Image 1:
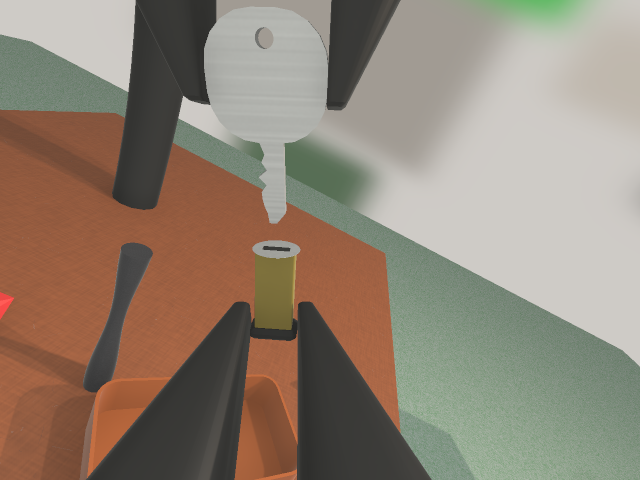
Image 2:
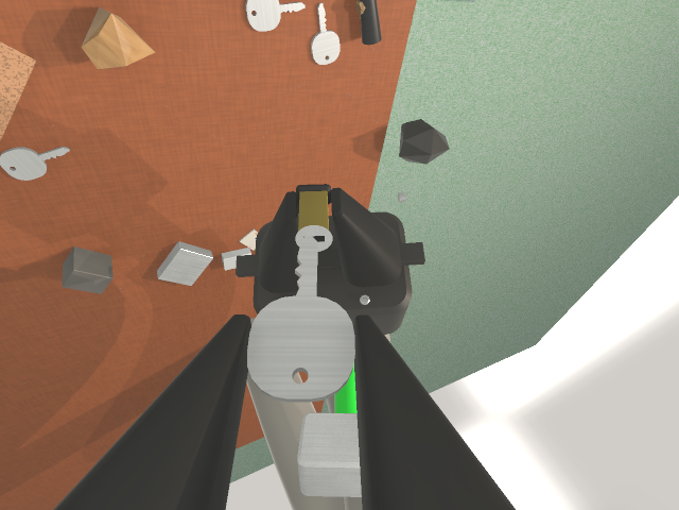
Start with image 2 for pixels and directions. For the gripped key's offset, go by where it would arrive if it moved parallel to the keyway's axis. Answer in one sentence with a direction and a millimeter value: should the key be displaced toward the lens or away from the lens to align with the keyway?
It should be displaced 6.3 mm away from the lens.

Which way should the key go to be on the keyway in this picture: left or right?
right

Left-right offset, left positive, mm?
2.1 mm

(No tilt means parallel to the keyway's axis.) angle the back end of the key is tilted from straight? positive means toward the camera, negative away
-10°

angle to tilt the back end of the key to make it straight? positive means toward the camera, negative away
+10°

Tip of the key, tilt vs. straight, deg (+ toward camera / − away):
10°

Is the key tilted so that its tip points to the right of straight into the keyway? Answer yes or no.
yes

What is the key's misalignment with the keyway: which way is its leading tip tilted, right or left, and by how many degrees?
Right, 2 degrees
